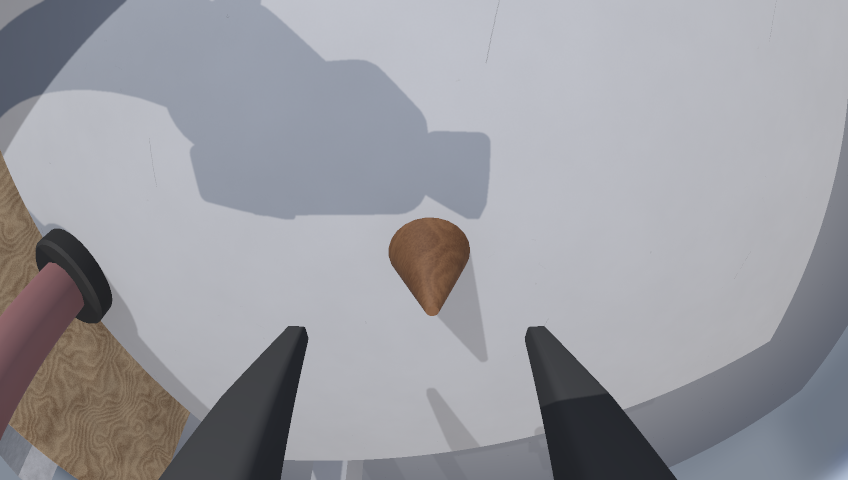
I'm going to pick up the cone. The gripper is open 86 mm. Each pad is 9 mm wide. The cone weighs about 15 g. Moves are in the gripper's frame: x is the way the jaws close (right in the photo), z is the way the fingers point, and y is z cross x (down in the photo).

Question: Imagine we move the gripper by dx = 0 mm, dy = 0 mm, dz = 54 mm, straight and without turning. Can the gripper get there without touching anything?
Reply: Yes
